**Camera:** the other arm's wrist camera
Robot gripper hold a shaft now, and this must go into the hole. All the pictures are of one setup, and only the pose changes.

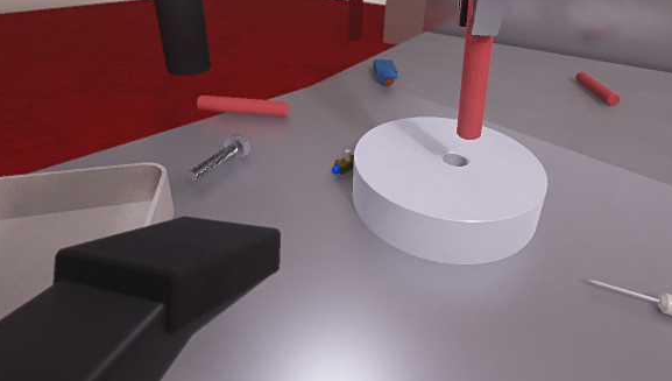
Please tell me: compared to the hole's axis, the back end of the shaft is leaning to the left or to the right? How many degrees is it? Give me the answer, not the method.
3° left

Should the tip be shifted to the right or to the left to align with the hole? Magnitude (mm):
5.9 mm left

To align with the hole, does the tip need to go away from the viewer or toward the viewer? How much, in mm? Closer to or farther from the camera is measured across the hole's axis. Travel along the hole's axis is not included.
13.0 mm away
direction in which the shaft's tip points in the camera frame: [0.00, 0.91, 0.42]
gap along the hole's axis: 26.0 mm

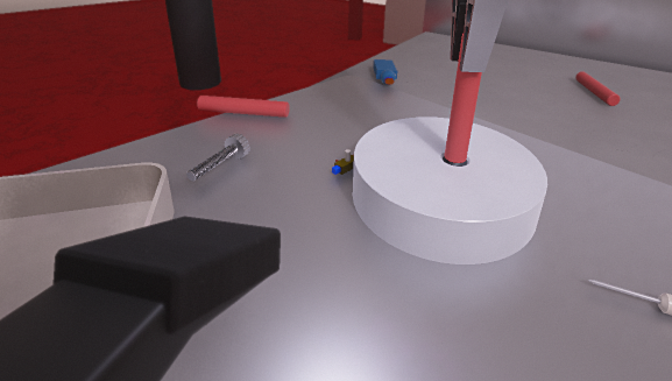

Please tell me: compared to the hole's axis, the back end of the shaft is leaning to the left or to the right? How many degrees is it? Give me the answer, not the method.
0°

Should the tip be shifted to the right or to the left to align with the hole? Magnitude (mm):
0.1 mm right

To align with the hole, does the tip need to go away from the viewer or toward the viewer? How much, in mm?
0.0 mm
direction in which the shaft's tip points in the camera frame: [-0.07, 0.92, 0.39]
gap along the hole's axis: 0.2 mm

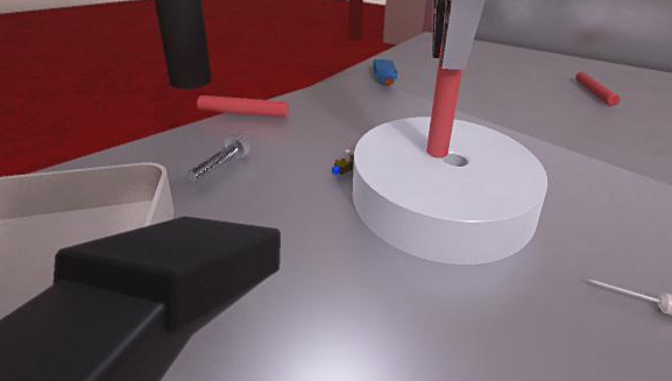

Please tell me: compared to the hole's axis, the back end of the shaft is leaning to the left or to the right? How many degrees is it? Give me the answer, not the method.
1° right

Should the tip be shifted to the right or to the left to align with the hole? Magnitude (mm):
12.9 mm right

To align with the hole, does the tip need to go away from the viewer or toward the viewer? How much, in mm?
1.1 mm toward
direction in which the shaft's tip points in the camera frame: [-0.07, 0.89, 0.44]
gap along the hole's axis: 1.6 mm

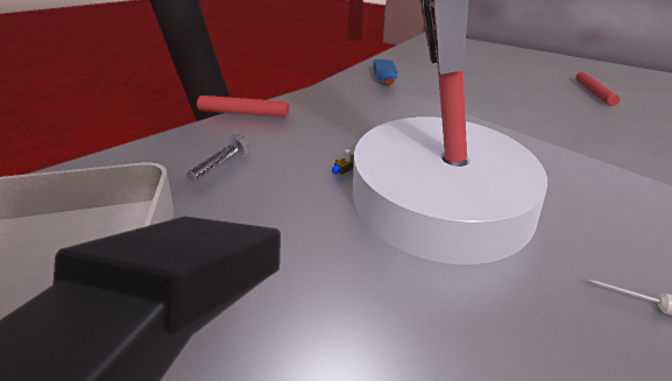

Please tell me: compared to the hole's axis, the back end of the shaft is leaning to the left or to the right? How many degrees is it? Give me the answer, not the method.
11° left

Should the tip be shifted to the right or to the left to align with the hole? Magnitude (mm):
0.4 mm left

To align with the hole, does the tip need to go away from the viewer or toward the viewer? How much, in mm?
1.8 mm away
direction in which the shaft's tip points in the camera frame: [0.13, 0.90, 0.41]
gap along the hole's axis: 2.1 mm
